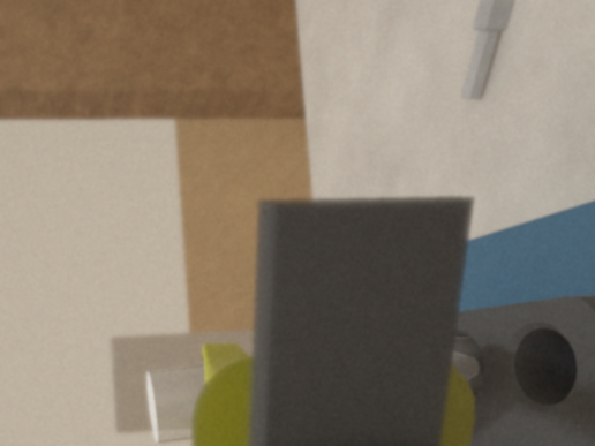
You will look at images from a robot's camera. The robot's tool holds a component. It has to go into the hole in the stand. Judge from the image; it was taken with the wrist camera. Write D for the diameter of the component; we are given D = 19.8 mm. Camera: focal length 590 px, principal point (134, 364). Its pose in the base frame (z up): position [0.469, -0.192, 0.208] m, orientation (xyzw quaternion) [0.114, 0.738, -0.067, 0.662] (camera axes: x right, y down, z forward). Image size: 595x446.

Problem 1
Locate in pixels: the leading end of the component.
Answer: (473, 366)
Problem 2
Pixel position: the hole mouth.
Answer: (538, 366)
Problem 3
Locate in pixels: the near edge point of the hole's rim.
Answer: (570, 365)
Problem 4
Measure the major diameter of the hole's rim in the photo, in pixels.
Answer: 78
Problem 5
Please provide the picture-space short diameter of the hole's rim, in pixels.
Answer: 61
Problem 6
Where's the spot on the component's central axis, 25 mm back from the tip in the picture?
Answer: (387, 377)
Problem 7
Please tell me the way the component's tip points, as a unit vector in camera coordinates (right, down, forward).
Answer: [0.99, -0.12, 0.06]
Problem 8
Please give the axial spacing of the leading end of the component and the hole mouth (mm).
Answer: 13.5
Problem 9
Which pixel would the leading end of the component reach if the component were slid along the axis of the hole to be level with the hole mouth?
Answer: (517, 363)
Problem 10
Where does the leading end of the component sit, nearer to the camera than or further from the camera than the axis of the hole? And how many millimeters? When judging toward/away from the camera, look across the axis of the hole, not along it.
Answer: 7.3 mm further
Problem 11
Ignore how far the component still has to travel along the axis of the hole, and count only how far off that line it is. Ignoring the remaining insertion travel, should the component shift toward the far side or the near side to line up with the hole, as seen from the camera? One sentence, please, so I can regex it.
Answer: It should shift toward the near side.
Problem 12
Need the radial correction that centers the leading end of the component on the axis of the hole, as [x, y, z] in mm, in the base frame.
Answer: [-6.9, 2.7, 0.0]
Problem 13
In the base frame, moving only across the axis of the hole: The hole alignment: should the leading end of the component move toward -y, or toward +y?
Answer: +y
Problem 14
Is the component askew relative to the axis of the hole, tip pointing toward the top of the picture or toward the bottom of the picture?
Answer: up
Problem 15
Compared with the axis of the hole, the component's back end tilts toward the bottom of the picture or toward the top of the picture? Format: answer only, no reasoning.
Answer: down
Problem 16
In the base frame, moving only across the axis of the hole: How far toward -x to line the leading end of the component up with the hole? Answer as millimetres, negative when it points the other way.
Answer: +6.9
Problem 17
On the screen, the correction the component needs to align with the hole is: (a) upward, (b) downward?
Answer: (b) downward
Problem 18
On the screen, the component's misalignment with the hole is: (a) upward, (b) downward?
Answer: (a) upward
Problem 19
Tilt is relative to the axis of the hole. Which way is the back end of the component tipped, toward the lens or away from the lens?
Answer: Away from the lens
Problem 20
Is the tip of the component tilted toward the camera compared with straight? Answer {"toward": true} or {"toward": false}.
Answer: {"toward": true}
